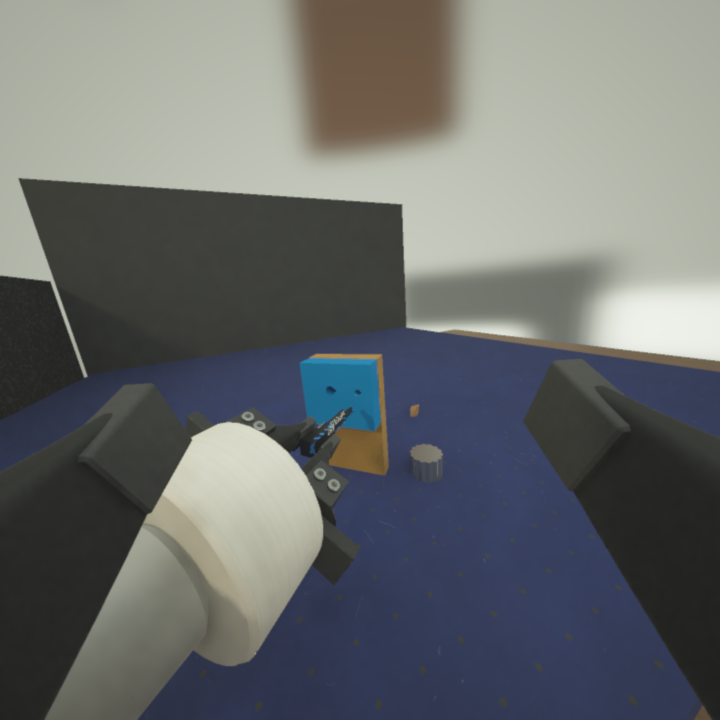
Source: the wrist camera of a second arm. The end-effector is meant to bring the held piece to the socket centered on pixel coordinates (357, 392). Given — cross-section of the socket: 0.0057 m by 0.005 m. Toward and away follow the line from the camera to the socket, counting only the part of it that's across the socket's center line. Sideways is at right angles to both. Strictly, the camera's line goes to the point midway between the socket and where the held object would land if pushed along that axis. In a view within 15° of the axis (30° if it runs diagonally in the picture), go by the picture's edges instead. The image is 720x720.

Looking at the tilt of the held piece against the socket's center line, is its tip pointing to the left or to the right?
right
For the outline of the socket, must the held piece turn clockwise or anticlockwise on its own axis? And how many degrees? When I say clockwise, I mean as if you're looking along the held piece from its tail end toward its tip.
Unclear from this view: somewhere between 28° clockwise and 15° anticlockwise. I'd look again from closer, or from another side.
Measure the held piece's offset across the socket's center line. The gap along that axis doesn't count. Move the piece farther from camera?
No
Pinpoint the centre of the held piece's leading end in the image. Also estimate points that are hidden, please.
(351, 409)
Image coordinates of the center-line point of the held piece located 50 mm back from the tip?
(315, 441)
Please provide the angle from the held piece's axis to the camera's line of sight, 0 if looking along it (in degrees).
36°
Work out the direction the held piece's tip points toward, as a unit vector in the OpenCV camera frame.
[0.41, -0.24, 0.88]
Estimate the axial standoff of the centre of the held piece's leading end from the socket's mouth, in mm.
11 mm
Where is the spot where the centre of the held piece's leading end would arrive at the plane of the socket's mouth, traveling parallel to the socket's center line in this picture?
(356, 403)
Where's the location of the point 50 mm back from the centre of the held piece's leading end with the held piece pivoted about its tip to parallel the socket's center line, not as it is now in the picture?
(319, 443)
